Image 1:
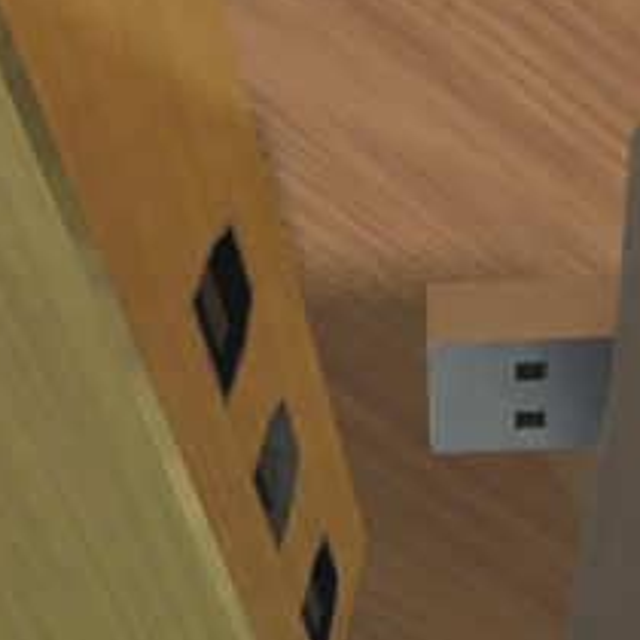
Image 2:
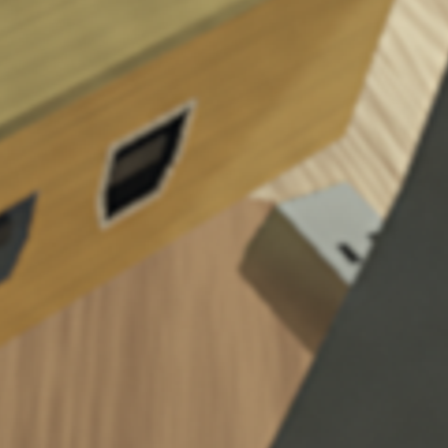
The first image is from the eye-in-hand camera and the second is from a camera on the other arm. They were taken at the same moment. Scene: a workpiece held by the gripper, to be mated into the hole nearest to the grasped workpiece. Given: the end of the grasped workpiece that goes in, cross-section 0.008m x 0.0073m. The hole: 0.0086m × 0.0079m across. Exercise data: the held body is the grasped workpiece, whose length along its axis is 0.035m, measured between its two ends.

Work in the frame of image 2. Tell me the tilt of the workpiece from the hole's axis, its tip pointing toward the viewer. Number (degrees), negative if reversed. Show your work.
If it were straight, the workpiece would be seen about 69° from end-on
It's seen about 72° from end-on
Its back end leans 72 - 69 = 3° away from the viewer, so its tip points toward the viewer
Final answer: 3
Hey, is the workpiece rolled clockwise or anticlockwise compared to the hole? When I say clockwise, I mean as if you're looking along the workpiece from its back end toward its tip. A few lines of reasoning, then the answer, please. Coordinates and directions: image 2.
Across its tip, its midline runs from [259, 260] to [310, 190]
Matched to the hole, that would run from [265, 258] to [304, 192]
So it's rolled about 10° clockwise
Final answer: clockwise
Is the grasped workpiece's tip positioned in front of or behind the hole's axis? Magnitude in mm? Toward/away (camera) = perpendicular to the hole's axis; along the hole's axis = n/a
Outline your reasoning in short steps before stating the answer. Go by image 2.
Image 2: tip at [284, 226], hole at [141, 167]
Image 1: tip at [428, 359], hole at [225, 305]
Let g be the gap along the axis, d the offset away from image 2's camera, and s the offset downward in image 2
s ≈ -2.6 mm
In image 2 it looks 10.6 mm out along the axis: 0.9 g + 0.43 d = 10.6
In image 1 it looks 2.9 mm across the axis (down is positive): -1.0 d - 0.07 s = 2.9
Solving: g = 13.1 mm, d = -2.7 mm
Final answer: 2.7 mm in front
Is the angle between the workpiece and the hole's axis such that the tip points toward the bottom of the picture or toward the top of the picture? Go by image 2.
up
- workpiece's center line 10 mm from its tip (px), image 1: [599, 353]
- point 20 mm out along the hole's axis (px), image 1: [552, 312]
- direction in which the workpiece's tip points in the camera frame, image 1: [-1.00, 0.03, -0.07]
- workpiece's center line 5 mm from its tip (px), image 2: [330, 276]
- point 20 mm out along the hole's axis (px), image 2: [346, 318]
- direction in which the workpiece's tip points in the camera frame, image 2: [-0.57, -0.75, 0.35]
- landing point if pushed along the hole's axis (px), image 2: [150, 129]
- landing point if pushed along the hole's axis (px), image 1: [210, 353]
